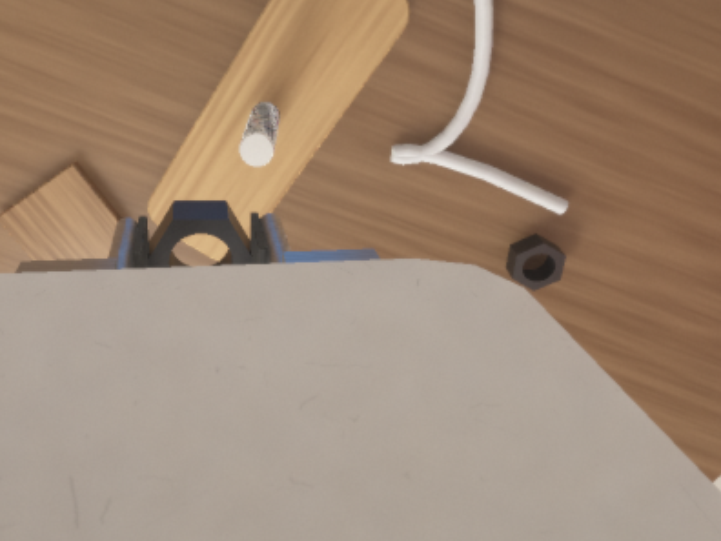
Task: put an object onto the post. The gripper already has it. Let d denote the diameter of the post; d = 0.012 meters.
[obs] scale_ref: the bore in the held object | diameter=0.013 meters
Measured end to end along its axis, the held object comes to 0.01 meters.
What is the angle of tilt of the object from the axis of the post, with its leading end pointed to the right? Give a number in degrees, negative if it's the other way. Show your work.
Leading end at [200, 241]
10 mm back along its center line: [200, 262]
If it were straight, that would be at [192, 262]
The difference has a component of 8.2 px to the right
At about 4.92 px/mm, that's 8.2 / 4.92 = 1.7 mm
Its tail end leans asin(1.7 / 10) = 10° that way, so its leading end points to the left
So: -10
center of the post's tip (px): [256, 150]
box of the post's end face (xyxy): [239, 133, 273, 166]
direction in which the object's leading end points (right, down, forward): [-0.06, -0.45, 0.89]
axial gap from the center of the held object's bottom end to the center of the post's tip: 77.7 mm
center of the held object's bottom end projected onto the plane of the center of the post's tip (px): [236, 140]
